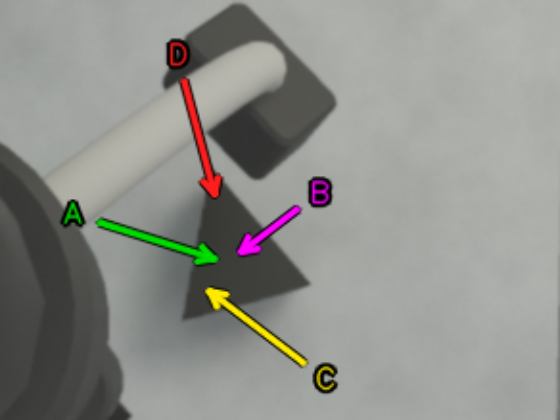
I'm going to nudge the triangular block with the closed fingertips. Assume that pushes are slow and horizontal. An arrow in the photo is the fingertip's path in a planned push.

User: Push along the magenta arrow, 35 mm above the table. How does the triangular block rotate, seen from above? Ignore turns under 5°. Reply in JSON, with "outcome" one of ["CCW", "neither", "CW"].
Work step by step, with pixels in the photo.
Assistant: The push goes from [297, 209] to [241, 252].
In the photo, it goes mostly left.
The center of mass is at [231, 261]. Projected to the push's height, it's at [234, 258].
The push's line passes through the center of mass.
Pushing left, through the center of mass, slides it with almost no turn.
Answer: {"outcome": "neither"}
